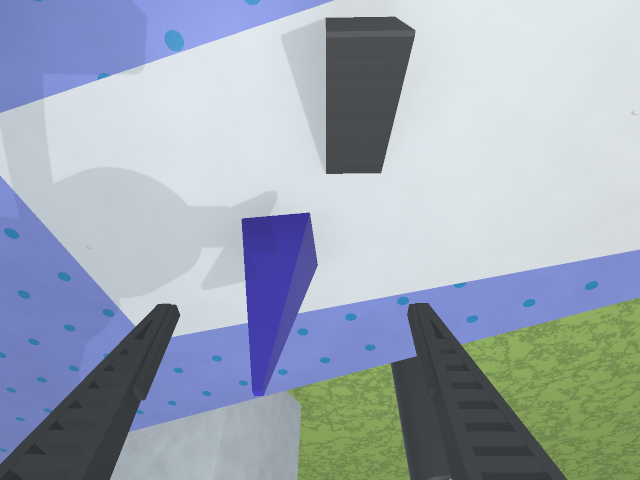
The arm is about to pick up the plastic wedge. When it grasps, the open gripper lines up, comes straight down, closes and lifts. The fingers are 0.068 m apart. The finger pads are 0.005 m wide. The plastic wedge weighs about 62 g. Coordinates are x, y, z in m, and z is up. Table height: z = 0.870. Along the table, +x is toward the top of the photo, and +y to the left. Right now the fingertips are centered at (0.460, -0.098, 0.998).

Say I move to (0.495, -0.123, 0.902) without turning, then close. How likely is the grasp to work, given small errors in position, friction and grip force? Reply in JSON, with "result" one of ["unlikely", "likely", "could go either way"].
{"result": "likely"}

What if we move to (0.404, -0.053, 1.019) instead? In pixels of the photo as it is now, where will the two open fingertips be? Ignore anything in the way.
(67, 463) and (262, 463)

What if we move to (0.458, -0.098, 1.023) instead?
(149, 391) and (424, 391)
